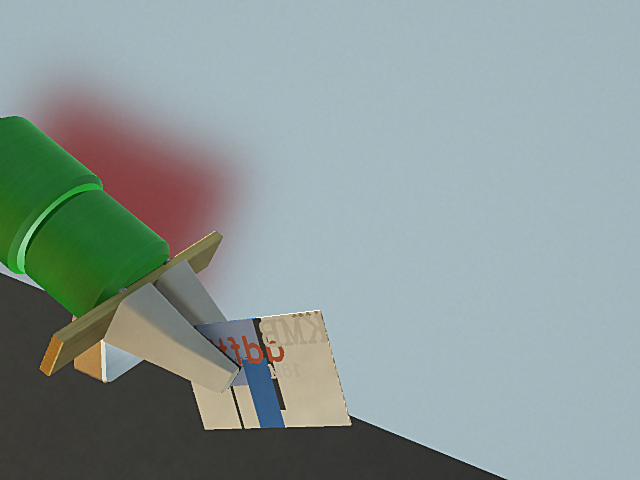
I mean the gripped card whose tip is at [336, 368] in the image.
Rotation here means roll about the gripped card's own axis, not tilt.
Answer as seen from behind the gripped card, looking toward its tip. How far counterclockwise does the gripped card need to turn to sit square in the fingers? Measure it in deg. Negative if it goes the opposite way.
-7

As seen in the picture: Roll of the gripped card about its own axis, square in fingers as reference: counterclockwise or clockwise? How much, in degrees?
7° clockwise
